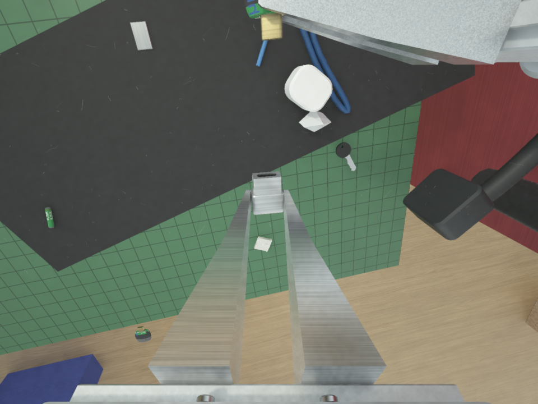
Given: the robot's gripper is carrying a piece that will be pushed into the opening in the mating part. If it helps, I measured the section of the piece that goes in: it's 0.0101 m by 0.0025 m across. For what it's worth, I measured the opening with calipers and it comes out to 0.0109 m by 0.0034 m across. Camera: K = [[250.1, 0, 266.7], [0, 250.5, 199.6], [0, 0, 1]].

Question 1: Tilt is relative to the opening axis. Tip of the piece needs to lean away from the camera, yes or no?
Yes
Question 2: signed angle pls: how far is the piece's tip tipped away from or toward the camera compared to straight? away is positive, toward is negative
-7°
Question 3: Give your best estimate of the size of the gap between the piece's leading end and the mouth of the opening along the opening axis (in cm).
6.86
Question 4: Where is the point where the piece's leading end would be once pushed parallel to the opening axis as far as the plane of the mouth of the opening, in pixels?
(273, 174)
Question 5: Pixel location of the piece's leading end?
(271, 39)
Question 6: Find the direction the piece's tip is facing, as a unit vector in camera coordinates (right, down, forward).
[0.05, 0.93, 0.36]
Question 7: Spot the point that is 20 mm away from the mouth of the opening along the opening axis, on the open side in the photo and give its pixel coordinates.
(265, 142)
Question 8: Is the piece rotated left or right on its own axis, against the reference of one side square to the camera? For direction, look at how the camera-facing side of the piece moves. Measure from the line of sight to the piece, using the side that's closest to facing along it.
Left
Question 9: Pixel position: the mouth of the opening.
(266, 175)
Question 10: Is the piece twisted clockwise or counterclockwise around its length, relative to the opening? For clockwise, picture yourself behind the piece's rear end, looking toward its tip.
Clockwise
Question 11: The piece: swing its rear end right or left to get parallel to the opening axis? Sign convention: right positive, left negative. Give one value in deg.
2
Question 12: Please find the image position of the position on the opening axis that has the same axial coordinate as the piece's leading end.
(263, 39)
